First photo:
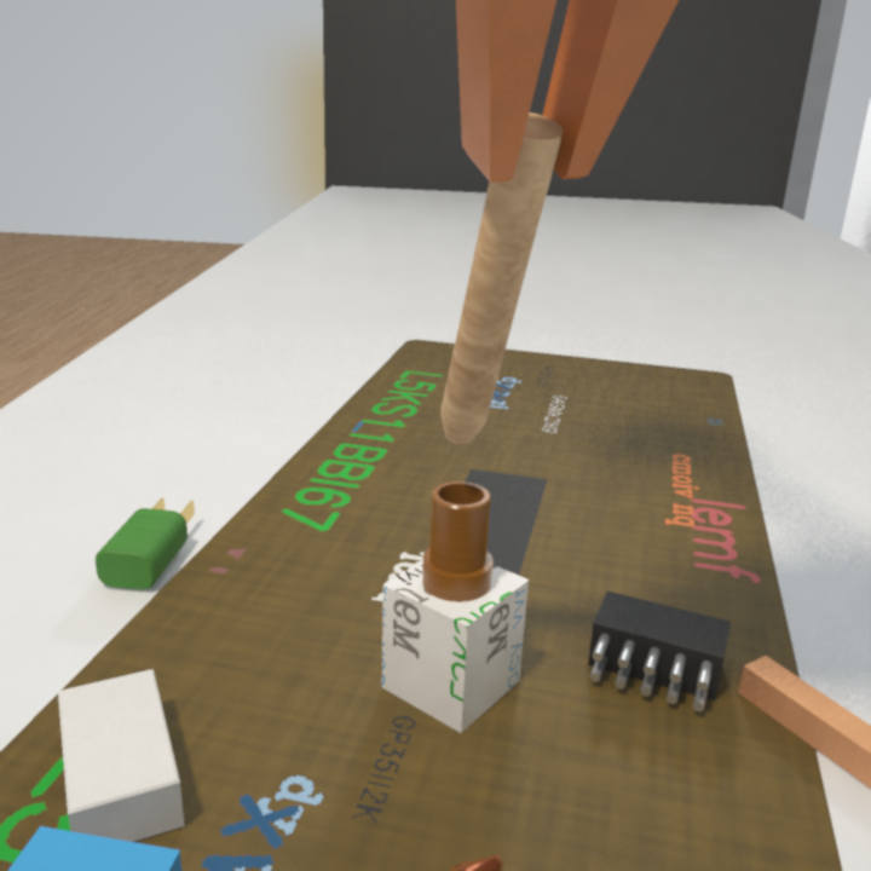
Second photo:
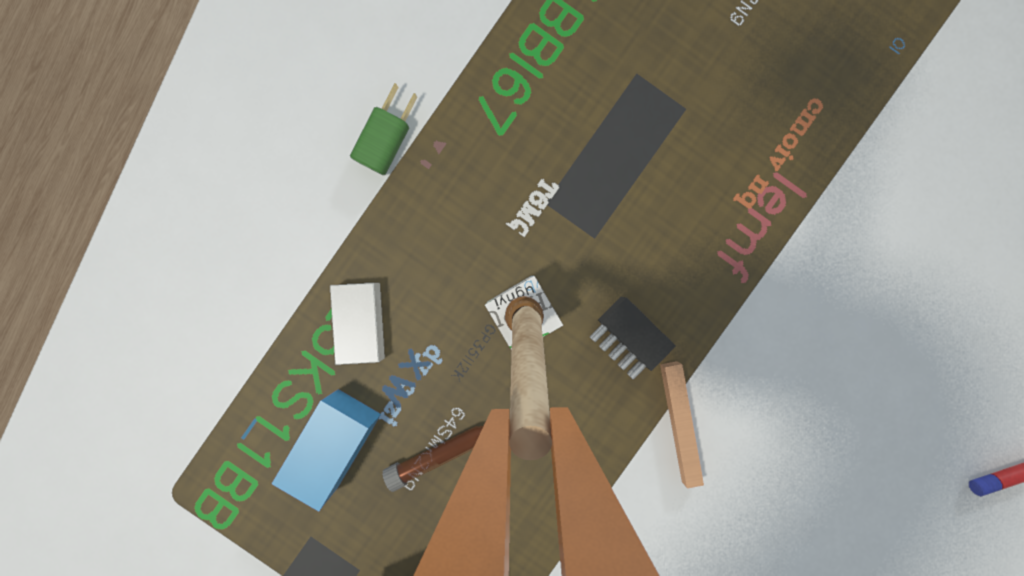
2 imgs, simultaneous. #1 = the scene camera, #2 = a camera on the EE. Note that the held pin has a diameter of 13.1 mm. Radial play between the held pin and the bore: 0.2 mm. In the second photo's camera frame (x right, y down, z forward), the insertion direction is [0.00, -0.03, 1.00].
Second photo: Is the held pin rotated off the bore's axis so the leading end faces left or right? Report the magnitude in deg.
right, 1 degree
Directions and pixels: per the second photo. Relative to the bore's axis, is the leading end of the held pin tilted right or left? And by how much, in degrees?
right, 1 degree
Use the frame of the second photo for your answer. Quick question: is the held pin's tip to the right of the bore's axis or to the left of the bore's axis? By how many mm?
0 mm
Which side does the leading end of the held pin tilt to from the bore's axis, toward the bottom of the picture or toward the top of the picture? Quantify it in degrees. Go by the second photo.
up, 21 degrees
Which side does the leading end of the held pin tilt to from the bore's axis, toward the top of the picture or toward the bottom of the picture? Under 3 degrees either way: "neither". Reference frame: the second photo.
up
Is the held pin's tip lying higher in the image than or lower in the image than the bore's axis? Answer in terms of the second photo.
higher
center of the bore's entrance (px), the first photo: (461, 493)
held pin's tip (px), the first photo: (459, 434)
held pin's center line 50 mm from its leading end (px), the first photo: (493, 288)
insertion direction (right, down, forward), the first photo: [-0.04, 0.92, 0.38]
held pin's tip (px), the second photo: (526, 314)
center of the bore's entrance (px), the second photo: (525, 319)
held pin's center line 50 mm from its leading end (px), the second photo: (528, 371)
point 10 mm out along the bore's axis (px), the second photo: (525, 321)
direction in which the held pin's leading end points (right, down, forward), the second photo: [0.01, -0.39, 0.92]
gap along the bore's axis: 17 mm
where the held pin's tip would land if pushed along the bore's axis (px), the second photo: (525, 311)
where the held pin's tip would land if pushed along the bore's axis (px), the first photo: (456, 488)
